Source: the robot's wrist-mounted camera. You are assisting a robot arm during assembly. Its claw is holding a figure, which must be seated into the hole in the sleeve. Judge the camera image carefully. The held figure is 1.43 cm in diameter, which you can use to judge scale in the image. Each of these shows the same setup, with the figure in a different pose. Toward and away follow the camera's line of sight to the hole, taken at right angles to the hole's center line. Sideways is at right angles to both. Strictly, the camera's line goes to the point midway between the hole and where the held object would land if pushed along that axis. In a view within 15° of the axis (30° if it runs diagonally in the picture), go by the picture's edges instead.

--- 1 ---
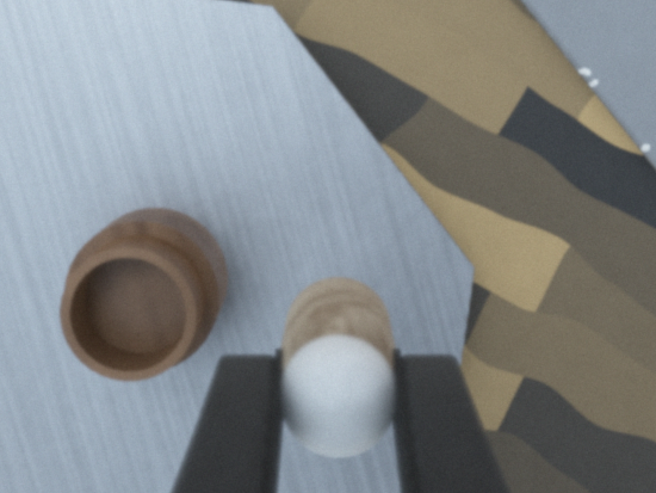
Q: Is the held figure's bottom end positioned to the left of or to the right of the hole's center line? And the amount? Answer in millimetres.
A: right, 28 mm
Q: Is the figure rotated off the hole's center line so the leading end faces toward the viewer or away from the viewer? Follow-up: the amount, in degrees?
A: 0°
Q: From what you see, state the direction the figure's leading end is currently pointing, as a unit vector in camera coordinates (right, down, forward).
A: [0.01, -0.09, 1.00]
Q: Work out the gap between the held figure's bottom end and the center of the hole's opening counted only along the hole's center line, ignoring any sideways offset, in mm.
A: 2 mm

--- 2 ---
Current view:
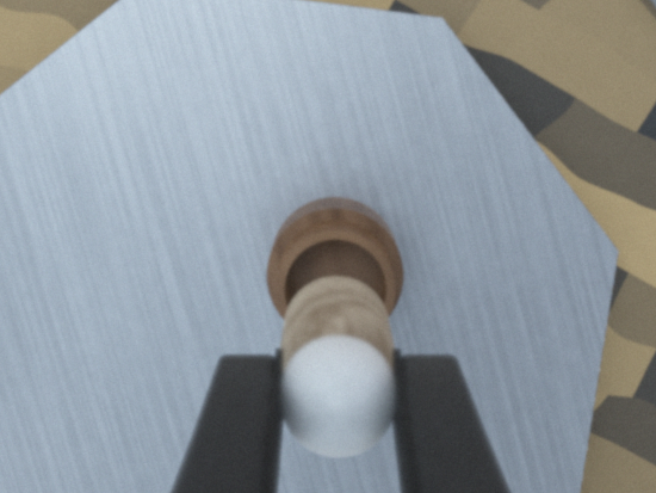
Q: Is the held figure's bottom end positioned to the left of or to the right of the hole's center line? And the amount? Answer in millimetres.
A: 0 mm
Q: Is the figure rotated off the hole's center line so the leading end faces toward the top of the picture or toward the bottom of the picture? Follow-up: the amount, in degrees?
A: 0°
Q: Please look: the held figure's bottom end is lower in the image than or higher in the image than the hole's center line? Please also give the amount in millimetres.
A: 0 mm
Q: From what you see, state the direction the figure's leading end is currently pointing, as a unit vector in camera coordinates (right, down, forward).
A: [0.00, -0.10, 1.00]
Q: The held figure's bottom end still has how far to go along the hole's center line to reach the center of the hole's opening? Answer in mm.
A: Hard to tell when looking along the axis: about 18 to 35 mm. A side view would settle it.

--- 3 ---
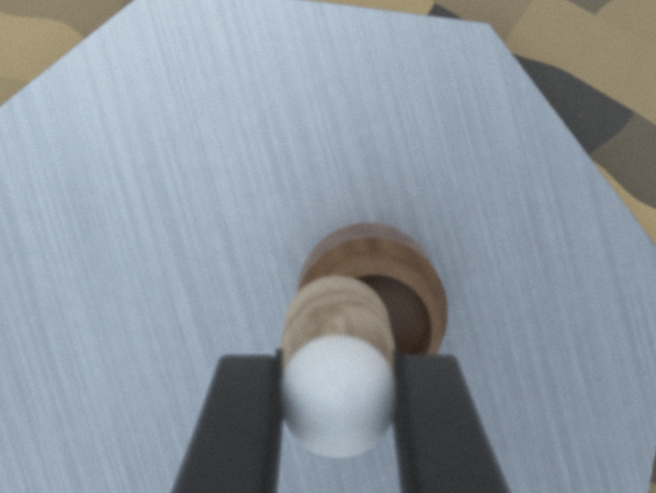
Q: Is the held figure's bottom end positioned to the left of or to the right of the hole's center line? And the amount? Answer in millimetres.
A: left, 5 mm
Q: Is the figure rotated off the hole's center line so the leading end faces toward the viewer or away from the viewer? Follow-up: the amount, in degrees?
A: 0°
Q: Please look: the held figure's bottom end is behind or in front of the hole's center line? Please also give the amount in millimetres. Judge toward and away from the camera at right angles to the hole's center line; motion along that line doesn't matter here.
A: in front, 2 mm
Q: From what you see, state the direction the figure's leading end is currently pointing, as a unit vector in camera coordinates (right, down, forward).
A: [0.00, -0.10, 1.00]
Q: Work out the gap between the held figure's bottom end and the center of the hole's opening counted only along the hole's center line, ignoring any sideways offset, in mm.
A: 3 mm

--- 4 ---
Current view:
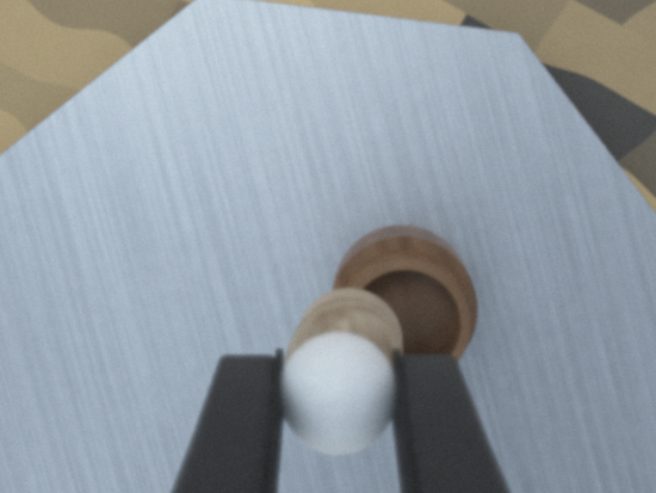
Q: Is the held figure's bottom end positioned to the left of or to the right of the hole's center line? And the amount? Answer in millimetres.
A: left, 8 mm
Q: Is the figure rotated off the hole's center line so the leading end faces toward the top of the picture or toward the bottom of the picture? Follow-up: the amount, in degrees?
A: down, 3°
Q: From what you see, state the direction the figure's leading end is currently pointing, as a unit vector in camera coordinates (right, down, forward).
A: [0.07, -0.02, 1.00]
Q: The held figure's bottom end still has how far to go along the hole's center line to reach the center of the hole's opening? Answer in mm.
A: Hard to tell when looking along the axis: about 7 to 22 mm. A side view would settle it.

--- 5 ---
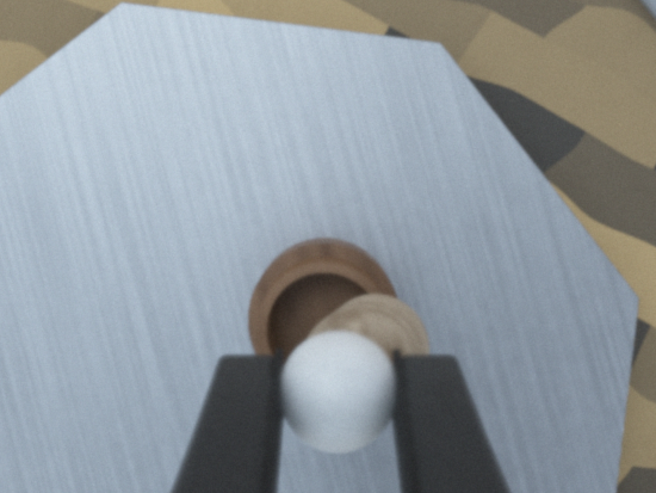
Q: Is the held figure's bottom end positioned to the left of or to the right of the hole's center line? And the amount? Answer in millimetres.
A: right, 7 mm
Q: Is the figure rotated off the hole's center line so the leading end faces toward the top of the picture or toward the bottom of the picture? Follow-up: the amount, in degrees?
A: up, 1°
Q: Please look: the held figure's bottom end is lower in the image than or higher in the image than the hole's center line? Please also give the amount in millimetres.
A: lower, 2 mm
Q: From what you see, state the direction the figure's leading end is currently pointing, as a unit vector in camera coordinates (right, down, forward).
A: [0.21, 0.02, 0.98]
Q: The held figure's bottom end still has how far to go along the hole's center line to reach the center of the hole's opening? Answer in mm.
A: Hard to tell when looking along the axis: about 1 to 16 mm. A side view would settle it.

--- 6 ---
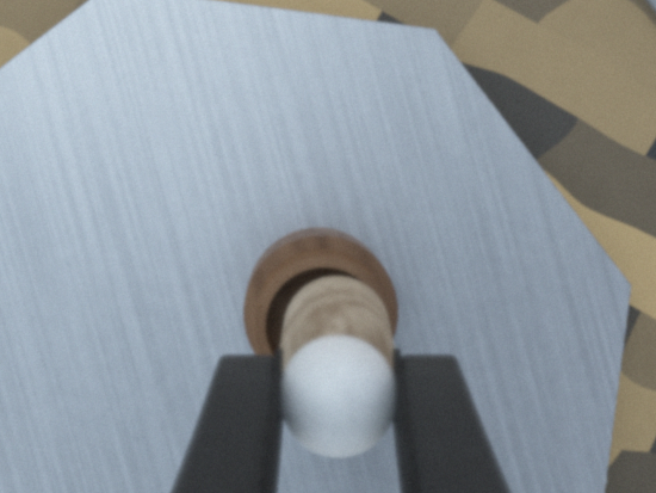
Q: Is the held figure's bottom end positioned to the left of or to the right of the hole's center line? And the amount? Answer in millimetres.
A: right, 2 mm
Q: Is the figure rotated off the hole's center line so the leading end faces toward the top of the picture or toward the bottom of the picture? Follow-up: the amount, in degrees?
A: up, 5°
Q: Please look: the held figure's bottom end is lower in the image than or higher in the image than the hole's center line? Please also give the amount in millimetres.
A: 0 mm
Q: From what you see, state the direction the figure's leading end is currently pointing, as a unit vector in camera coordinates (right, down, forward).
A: [0.00, -0.10, 1.00]
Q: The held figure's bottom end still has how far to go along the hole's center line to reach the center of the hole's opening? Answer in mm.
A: Hard to tell when looking along the axis: about 0 to 14 mm. A side view would settle it.

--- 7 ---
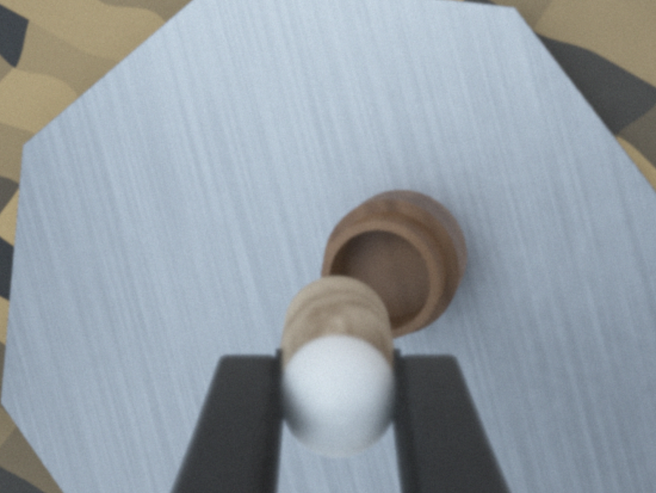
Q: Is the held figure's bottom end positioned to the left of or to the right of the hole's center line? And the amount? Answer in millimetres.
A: left, 2 mm
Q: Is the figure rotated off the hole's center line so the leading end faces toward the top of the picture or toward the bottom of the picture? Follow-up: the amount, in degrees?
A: 0°
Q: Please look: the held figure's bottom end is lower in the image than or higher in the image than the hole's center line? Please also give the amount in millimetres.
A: lower, 2 mm
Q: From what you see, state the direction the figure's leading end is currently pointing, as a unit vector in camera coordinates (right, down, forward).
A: [0.00, -0.10, 1.00]
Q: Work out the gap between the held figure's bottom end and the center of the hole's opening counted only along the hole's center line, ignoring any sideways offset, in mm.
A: 21 mm

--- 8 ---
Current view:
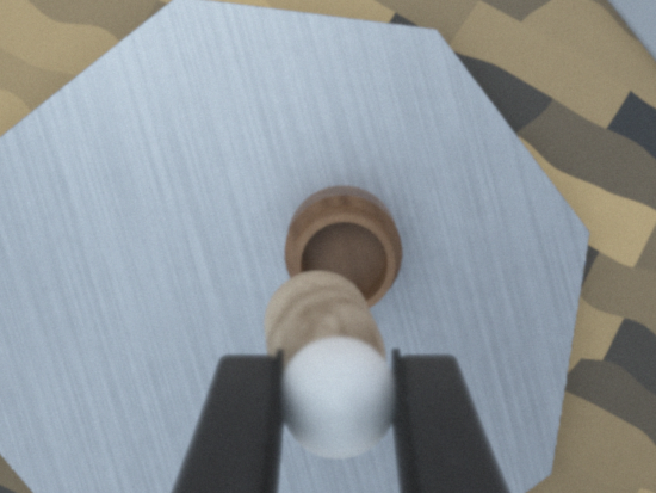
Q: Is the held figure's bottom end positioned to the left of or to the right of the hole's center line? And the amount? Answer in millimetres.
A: left, 4 mm
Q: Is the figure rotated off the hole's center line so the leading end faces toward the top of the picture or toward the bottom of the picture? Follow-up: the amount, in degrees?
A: up, 1°
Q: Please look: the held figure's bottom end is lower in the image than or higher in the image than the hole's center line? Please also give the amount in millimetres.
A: higher, 3 mm
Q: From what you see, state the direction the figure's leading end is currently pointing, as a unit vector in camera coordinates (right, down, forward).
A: [-0.10, -0.13, 0.99]
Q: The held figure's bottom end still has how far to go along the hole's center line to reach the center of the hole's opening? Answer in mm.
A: Hard to tell when looking along the axis: about 44 to 64 mm. A side view would settle it.
